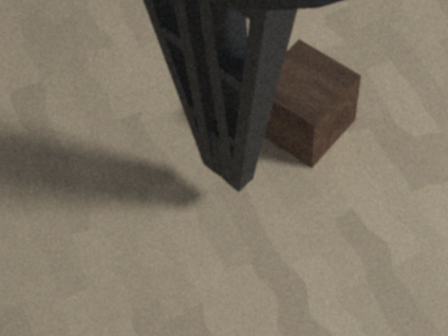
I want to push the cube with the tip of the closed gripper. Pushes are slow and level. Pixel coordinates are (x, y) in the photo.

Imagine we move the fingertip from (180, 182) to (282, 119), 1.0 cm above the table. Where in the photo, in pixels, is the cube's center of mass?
(305, 103)

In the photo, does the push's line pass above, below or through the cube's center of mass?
Through it

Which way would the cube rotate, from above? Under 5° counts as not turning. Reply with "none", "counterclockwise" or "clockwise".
none
